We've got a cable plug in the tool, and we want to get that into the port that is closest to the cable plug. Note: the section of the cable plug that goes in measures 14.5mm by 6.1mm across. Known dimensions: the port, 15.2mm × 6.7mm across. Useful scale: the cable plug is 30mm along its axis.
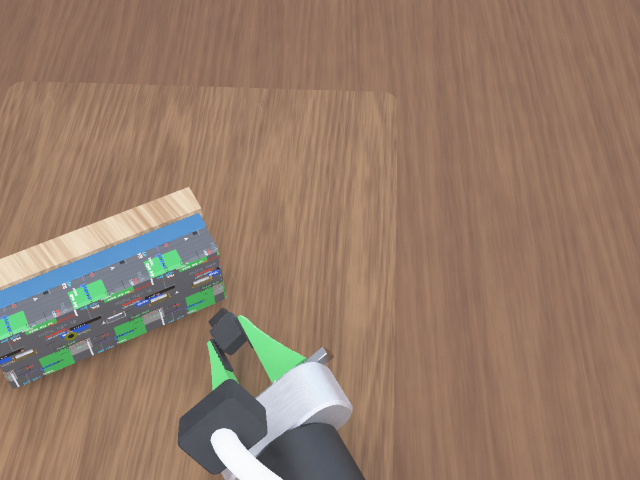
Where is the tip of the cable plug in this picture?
[217, 315]
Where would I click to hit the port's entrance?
[202, 281]
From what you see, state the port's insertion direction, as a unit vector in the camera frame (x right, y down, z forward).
[-0.46, -0.69, 0.56]
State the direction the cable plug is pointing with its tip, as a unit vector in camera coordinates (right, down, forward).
[-0.49, -0.58, 0.65]
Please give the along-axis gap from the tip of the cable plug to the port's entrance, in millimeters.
30.5 mm
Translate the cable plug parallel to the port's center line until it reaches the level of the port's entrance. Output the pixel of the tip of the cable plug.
[200, 283]
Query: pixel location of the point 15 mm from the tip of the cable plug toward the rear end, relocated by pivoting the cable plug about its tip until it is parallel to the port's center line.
[226, 332]
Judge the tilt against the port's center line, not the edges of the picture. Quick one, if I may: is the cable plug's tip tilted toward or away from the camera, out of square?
Away
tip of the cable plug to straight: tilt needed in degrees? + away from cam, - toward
-8°
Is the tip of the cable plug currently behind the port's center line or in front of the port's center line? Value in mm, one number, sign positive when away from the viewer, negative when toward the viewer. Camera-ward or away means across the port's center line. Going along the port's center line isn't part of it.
1.2
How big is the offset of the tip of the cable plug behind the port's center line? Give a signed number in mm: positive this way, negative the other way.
1.2
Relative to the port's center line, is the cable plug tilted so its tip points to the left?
Yes
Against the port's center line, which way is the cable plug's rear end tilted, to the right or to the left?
Right
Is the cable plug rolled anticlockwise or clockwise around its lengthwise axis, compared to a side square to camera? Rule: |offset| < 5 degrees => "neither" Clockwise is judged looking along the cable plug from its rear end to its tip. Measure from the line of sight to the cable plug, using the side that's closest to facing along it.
Anticlockwise
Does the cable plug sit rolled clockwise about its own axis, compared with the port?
No
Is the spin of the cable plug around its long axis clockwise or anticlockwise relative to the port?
Anticlockwise
